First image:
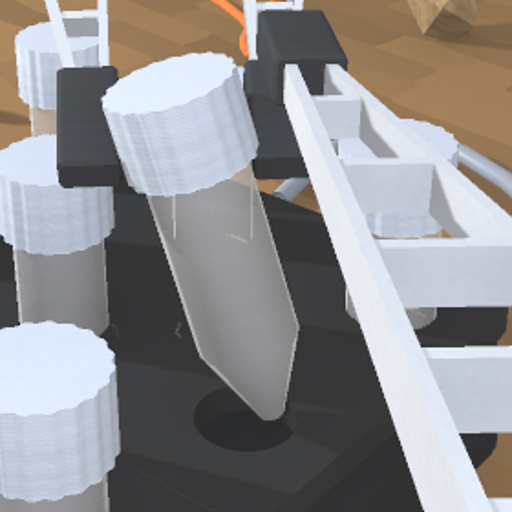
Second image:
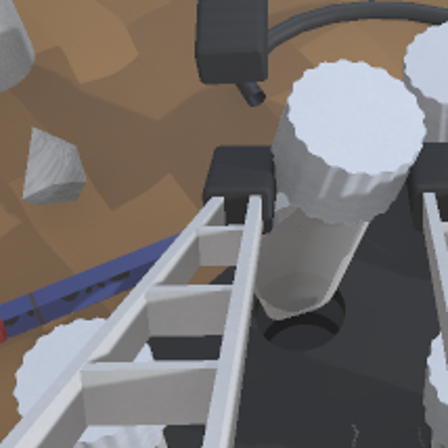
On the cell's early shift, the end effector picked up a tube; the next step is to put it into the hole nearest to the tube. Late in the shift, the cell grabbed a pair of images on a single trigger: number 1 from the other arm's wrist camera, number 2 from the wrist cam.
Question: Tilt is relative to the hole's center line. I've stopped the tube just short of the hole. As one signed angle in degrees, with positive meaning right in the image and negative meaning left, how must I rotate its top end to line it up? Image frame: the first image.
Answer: 15°
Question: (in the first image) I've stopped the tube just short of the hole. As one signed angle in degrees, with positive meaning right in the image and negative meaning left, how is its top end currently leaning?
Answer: -15°
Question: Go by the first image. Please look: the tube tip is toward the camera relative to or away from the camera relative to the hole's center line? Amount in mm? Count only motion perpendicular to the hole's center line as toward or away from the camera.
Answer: Away, 1 mm
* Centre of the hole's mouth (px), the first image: (245, 417)
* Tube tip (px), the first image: (271, 412)
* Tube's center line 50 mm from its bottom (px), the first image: (189, 150)
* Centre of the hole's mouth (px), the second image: (299, 310)
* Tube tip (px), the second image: (276, 309)
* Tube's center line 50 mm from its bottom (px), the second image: (338, 161)
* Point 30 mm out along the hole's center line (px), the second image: (292, 220)
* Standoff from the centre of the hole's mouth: 1 mm
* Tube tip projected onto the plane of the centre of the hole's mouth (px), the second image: (276, 311)
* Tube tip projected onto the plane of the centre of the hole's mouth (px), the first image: (271, 415)
